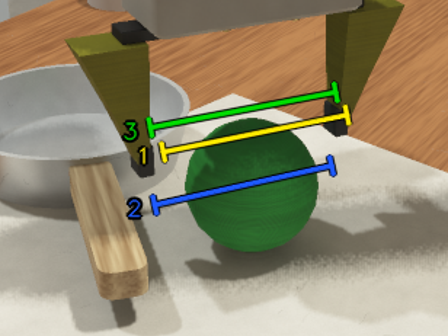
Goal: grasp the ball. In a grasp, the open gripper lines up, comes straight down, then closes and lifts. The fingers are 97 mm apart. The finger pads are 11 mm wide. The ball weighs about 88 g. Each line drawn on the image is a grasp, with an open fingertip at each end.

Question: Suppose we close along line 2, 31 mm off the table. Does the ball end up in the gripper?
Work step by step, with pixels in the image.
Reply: Open fingertips: [154, 205] and [331, 165]
Way in: clear.
The fingers overlap it by 35 mm from their tips.
Width at the pads: 65 mm
Once gripped, the pads press on it head-on.
Weight: about 88 g
Center of mass: [251, 185], 5 mm horizontally from the middle of where it's gripped
The pads can hold that.
Answer: Yes
